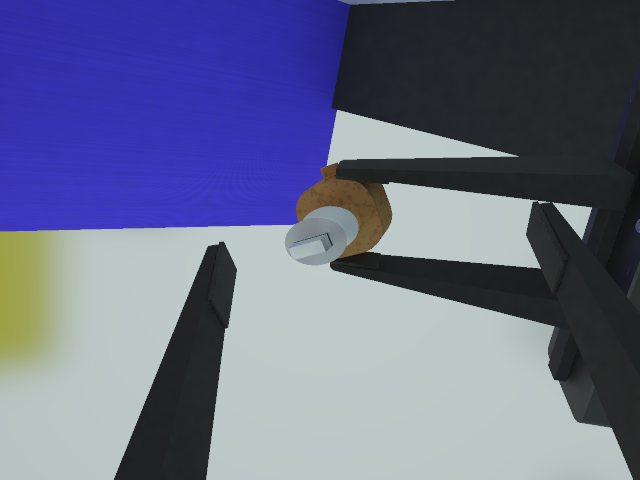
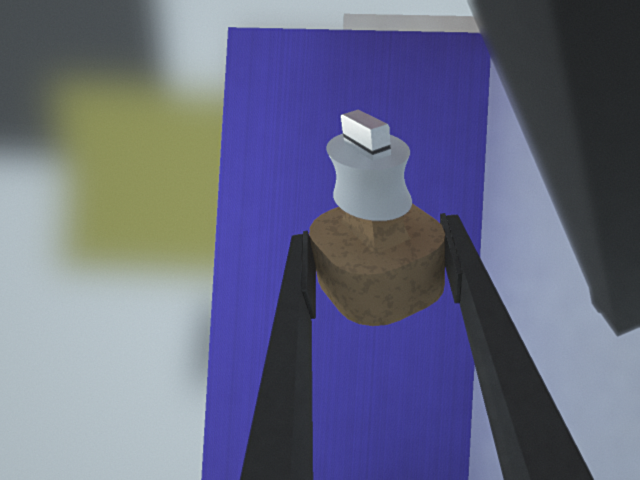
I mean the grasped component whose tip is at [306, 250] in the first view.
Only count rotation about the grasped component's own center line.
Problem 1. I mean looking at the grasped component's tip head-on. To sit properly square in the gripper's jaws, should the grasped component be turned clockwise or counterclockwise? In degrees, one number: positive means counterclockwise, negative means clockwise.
-27
